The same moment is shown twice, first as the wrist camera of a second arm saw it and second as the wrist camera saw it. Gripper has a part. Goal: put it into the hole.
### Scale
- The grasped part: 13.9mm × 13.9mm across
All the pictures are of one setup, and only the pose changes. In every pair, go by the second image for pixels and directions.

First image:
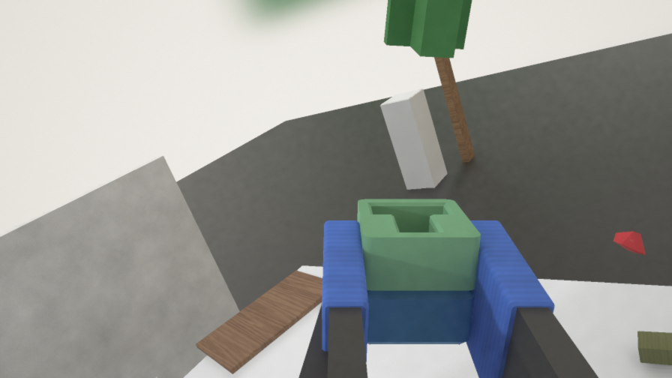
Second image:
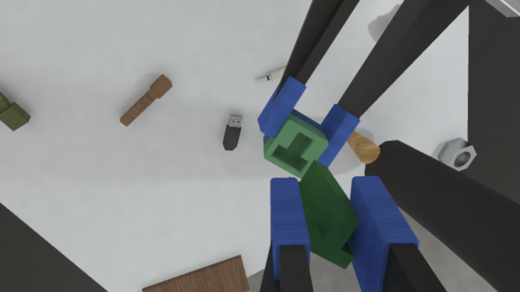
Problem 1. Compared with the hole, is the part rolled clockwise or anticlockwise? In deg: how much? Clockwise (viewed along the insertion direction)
anticlockwise, 1.0°
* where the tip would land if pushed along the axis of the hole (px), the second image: (300, 143)
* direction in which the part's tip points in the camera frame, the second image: [-0.03, -0.27, 0.96]

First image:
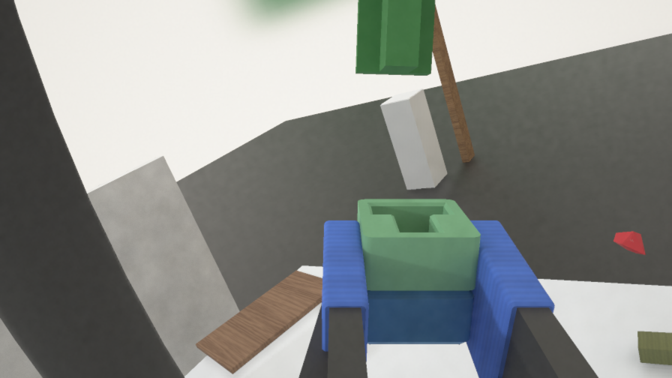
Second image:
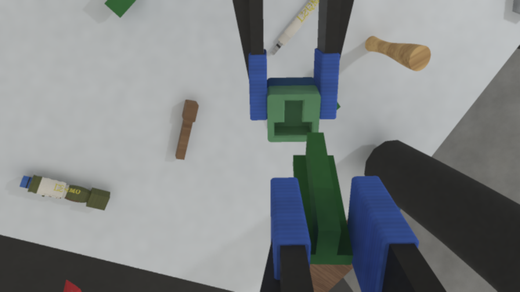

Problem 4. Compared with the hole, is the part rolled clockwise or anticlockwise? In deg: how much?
0.0°
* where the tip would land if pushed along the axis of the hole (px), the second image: (305, 115)
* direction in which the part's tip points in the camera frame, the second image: [0.04, -0.62, 0.78]
